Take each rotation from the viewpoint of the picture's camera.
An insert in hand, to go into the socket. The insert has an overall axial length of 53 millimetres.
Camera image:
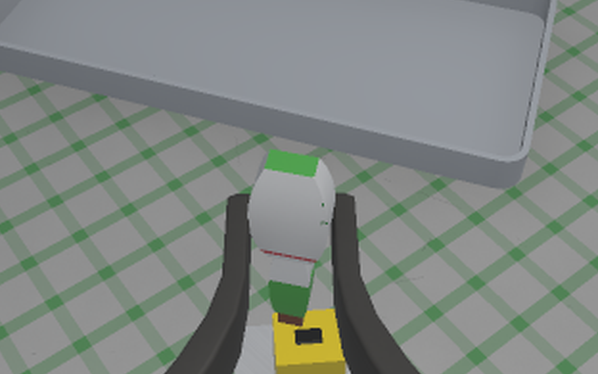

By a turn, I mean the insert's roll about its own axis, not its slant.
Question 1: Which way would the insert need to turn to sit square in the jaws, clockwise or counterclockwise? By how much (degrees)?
13° counterclockwise
